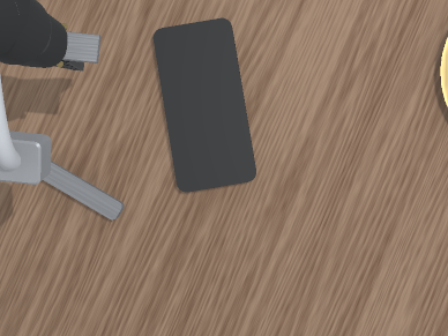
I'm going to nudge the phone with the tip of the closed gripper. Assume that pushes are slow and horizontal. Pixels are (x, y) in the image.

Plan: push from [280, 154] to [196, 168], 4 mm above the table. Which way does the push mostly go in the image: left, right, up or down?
left

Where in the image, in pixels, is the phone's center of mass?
[204, 105]

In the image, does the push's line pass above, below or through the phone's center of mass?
Below it

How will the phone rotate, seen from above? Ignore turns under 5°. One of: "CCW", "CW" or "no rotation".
CW
